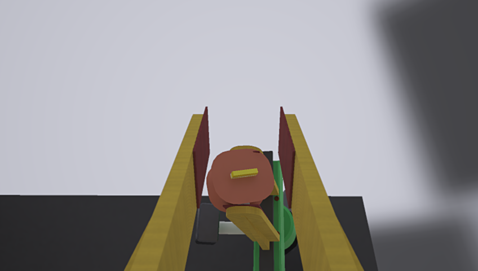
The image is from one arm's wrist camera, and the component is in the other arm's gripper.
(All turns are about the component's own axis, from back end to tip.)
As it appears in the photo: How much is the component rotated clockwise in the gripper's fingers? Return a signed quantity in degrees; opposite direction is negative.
-14
